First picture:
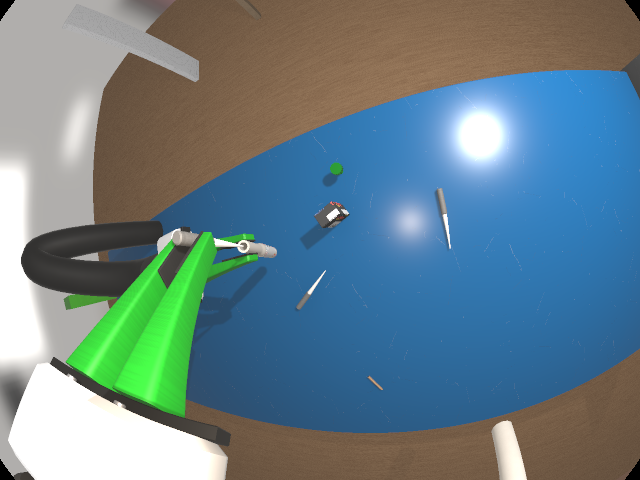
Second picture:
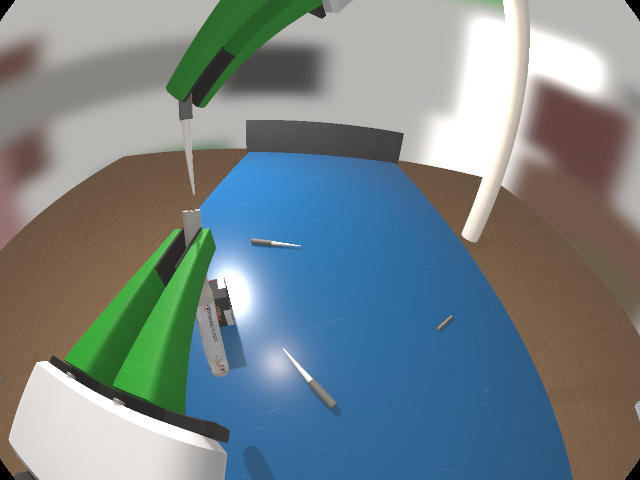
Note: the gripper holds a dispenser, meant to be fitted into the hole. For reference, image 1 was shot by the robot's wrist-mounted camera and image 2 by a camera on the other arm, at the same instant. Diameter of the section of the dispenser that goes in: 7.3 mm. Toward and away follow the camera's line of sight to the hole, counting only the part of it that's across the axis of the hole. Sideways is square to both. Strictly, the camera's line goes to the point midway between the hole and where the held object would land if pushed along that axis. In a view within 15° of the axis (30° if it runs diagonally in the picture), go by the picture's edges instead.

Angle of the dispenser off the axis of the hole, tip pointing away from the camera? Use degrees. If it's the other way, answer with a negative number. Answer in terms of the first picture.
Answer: -10
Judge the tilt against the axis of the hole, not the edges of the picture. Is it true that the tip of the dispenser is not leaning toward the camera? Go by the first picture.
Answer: No
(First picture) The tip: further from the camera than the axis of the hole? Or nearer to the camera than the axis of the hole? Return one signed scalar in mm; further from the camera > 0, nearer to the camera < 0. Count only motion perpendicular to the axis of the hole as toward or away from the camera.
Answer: -3
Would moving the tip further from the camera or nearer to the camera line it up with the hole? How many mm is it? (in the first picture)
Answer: Further, 3 mm
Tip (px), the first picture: [242, 246]
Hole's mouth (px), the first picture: [243, 246]
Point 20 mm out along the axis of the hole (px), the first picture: [236, 244]
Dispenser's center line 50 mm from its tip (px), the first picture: [212, 242]
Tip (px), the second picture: [194, 194]
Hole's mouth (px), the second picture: [191, 210]
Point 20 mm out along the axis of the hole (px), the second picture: [189, 181]
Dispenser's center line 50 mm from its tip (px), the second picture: [186, 122]
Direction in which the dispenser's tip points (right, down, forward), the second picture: [0.03, 0.92, 0.39]
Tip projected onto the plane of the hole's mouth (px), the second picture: [195, 210]
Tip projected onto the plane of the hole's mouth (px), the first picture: [246, 247]
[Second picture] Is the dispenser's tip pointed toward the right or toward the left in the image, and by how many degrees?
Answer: Toward the right, 7°
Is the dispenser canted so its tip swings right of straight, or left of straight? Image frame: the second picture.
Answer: Right
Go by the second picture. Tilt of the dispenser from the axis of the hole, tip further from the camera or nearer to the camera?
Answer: Further
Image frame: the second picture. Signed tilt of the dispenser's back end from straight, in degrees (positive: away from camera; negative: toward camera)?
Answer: -8°
